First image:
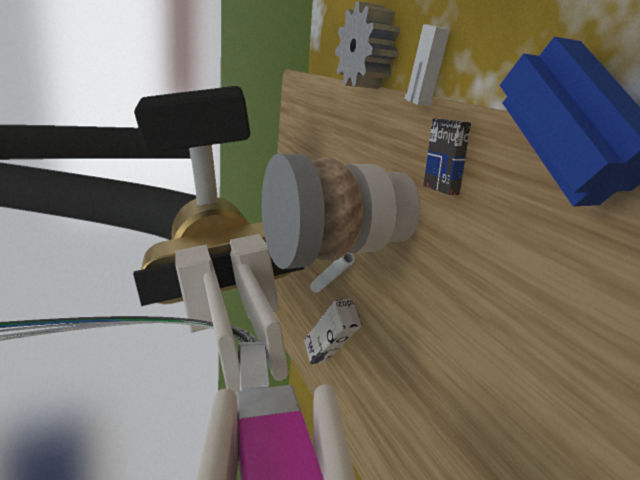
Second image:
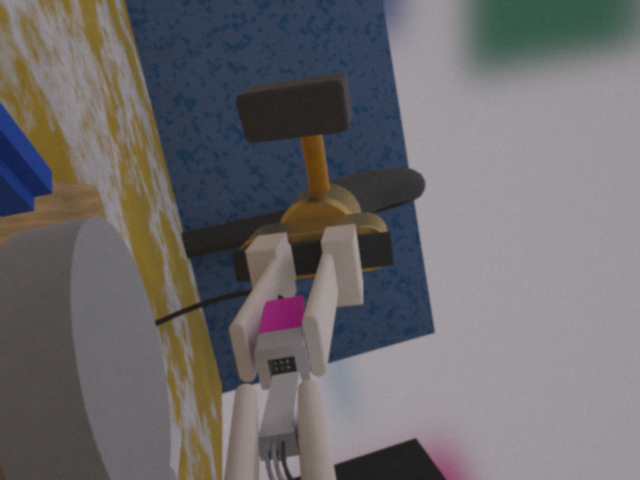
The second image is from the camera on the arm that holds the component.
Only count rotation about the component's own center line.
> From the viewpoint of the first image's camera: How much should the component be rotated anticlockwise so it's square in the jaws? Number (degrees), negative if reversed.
+12
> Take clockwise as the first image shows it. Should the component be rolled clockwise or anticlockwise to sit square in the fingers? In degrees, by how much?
anticlockwise, 12 deg
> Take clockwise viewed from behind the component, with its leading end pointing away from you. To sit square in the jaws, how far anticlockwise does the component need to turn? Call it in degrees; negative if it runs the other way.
-12
